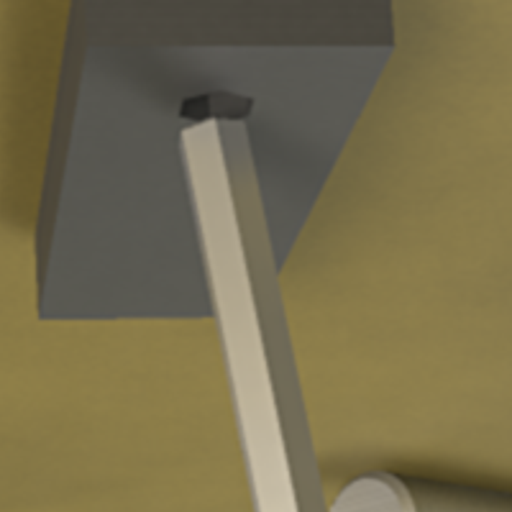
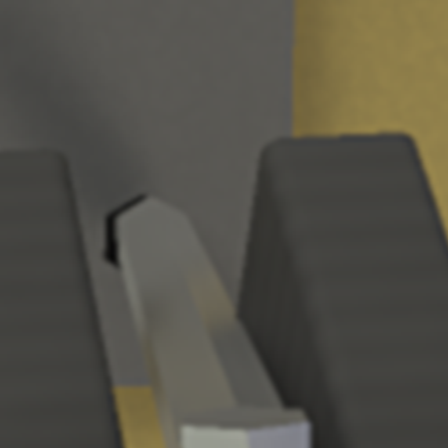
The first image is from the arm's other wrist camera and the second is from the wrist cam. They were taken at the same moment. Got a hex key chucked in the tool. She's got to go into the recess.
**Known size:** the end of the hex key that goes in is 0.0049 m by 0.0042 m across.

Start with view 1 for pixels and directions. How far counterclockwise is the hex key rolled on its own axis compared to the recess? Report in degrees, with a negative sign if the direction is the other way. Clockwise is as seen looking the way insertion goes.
+3

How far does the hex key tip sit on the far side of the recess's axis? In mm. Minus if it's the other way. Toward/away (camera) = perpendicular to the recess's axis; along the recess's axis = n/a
+0.3

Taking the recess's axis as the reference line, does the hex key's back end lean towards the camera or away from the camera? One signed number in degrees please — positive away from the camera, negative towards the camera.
+1
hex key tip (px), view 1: (210, 129)
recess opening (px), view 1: (216, 107)
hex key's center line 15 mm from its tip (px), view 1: (255, 343)
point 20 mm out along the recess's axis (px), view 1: (234, 398)
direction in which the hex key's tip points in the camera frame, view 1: [-0.19, -0.97, 0.16]
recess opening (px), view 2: (141, 238)
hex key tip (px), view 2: (152, 235)
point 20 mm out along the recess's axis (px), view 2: (205, 280)
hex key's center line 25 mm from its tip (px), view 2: (171, 287)
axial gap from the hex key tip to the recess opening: 1.4 mm
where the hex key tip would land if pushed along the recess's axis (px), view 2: (148, 232)
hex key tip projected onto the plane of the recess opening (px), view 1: (209, 110)

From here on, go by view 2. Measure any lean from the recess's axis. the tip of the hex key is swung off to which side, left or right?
right
